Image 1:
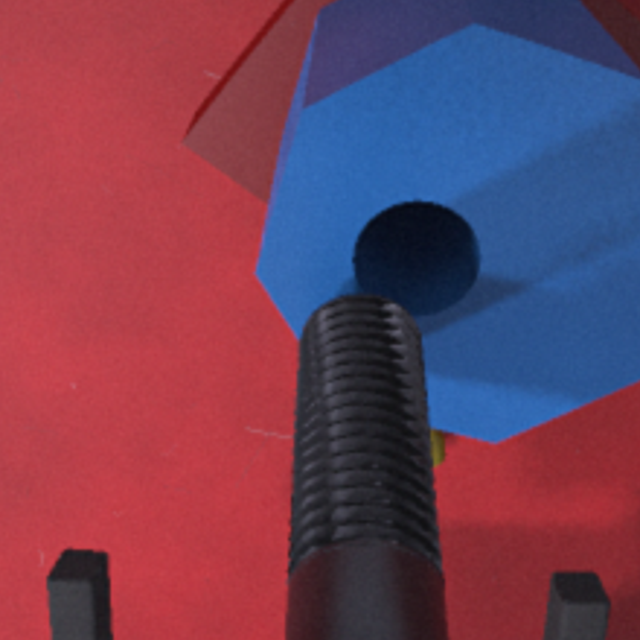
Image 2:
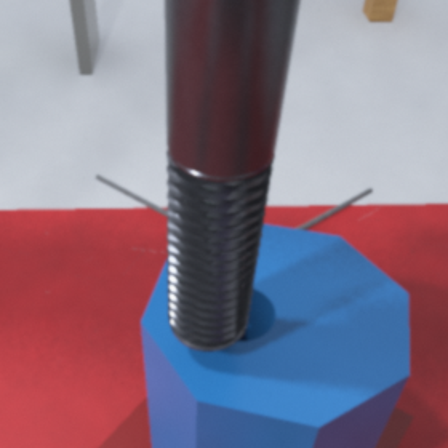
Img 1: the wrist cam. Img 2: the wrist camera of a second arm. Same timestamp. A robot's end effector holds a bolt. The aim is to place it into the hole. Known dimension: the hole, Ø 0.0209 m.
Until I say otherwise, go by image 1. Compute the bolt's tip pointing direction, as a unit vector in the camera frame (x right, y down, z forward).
[-0.02, -0.62, 0.78]
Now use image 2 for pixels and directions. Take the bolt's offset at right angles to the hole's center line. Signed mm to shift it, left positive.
-7.7 mm
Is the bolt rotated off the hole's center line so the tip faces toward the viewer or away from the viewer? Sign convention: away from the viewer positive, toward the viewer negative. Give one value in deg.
+5
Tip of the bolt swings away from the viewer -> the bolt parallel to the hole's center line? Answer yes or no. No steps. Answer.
No
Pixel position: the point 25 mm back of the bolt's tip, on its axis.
[212, 252]
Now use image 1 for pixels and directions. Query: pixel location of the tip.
[360, 341]
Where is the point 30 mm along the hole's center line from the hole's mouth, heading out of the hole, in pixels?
[426, 355]
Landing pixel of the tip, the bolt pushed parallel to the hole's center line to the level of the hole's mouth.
[360, 315]
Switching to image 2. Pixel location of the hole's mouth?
[237, 312]
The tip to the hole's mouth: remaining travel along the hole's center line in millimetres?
8.6 mm
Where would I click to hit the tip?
[207, 320]
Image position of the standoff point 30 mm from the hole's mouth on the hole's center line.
[245, 226]
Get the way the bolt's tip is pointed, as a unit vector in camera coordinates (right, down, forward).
[-0.03, 0.62, 0.78]
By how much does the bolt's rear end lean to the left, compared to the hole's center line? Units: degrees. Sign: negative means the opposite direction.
-1
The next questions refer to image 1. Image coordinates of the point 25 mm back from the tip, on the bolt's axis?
[362, 444]
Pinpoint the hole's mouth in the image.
[416, 260]
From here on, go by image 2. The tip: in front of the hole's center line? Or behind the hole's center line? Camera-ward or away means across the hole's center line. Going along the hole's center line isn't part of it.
In front
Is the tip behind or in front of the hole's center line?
In front
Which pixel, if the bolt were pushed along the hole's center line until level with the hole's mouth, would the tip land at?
[206, 342]
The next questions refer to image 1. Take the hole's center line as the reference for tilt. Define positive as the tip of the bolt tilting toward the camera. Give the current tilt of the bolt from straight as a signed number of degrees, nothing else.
5
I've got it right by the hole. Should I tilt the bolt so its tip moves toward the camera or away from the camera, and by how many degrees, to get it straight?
Tip away from the camera, 5°
